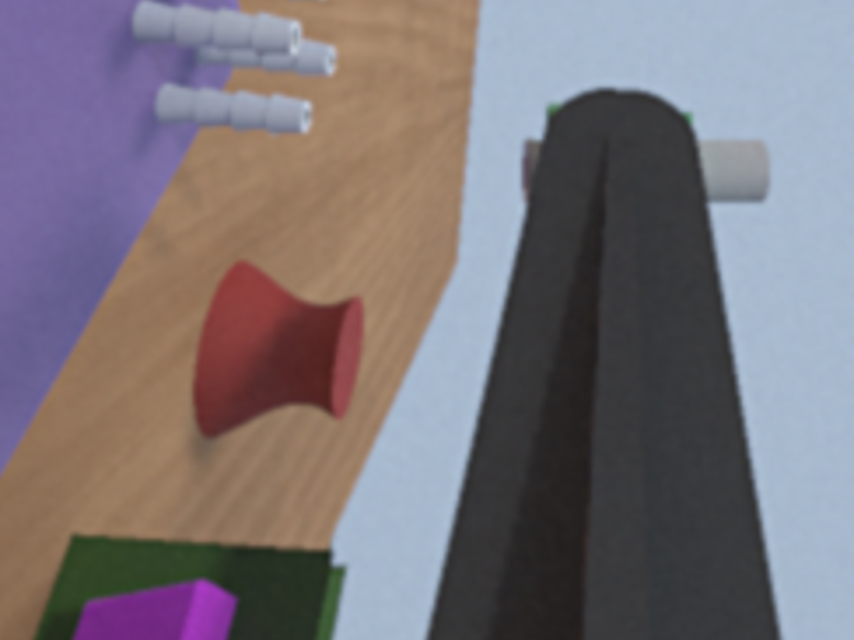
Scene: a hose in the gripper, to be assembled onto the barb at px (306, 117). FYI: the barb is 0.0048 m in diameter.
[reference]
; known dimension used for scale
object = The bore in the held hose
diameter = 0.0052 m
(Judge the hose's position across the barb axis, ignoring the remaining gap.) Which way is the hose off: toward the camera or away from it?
Away from the camera, 5 mm.

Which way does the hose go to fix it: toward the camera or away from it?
Toward the camera, 5 mm.

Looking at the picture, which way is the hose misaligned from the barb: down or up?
Down

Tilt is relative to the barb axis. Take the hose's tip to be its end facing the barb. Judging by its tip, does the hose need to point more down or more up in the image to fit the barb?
up

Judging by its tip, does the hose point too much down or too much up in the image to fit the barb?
down

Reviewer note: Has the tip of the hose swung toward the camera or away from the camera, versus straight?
The tip has swung 5.1° toward the camera.
